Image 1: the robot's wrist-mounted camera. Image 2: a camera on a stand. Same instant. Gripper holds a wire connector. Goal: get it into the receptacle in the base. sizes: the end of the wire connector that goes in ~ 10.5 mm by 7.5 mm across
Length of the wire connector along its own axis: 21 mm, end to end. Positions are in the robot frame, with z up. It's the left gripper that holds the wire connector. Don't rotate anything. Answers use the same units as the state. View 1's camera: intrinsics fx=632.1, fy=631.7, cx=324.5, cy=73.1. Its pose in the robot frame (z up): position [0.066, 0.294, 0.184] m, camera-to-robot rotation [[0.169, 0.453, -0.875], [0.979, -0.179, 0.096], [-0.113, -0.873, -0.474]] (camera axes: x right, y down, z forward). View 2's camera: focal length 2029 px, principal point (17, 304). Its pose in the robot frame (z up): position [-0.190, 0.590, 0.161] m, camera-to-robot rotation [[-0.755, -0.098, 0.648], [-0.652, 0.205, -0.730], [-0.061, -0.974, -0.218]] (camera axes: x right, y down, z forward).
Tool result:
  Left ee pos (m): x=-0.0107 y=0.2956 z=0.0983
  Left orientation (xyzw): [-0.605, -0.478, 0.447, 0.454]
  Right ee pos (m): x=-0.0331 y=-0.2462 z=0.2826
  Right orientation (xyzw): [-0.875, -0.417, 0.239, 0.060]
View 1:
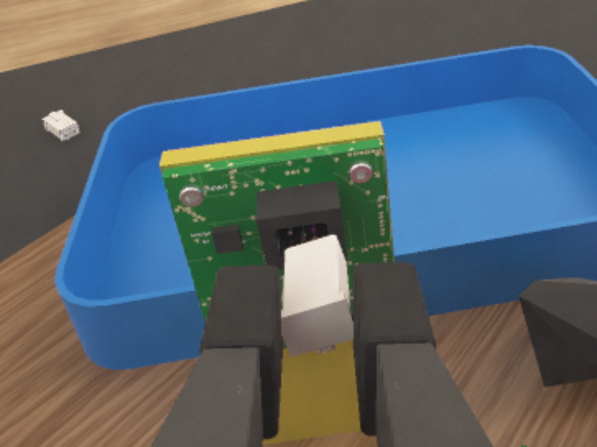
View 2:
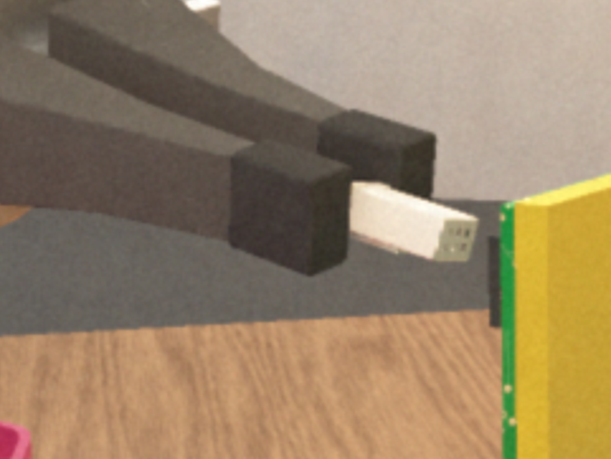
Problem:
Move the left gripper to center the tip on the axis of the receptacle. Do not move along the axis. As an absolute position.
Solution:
x=-0.0109 y=0.2929 z=0.0936
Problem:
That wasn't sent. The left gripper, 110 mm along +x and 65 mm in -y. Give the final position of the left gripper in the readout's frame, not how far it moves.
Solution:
x=0.0993 y=0.2306 z=0.0983
